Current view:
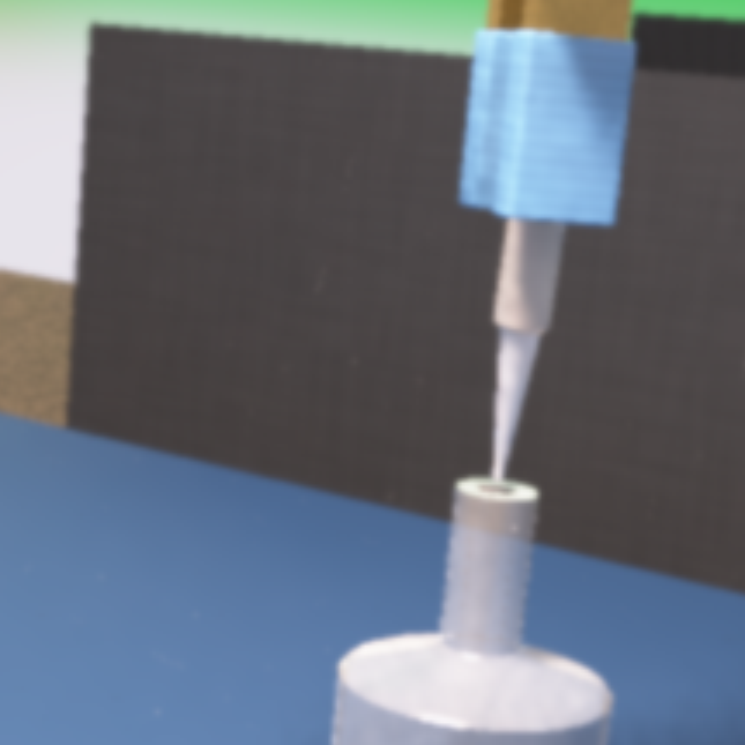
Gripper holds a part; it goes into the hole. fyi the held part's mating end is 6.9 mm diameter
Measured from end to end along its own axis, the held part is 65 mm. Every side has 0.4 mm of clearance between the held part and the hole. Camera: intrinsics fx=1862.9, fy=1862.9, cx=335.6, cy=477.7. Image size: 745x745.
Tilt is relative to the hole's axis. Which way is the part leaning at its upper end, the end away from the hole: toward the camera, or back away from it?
Toward the camera
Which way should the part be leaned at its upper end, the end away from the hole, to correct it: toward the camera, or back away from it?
Back away from it
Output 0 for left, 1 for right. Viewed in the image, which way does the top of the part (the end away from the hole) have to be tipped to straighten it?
0
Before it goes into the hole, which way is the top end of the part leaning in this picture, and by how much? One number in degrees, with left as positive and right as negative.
-2°
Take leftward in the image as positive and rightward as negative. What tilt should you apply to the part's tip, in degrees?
-2°
